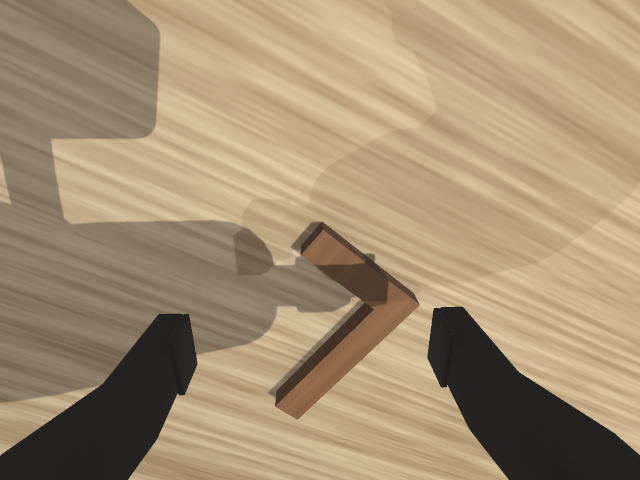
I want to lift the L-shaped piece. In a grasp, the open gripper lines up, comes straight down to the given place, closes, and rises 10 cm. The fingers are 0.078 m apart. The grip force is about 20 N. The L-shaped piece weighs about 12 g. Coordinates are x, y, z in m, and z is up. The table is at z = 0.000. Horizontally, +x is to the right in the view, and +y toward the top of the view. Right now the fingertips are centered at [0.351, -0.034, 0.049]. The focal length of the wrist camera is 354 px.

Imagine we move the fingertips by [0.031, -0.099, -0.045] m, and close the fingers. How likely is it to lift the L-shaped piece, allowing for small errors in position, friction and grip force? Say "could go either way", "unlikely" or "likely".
unlikely
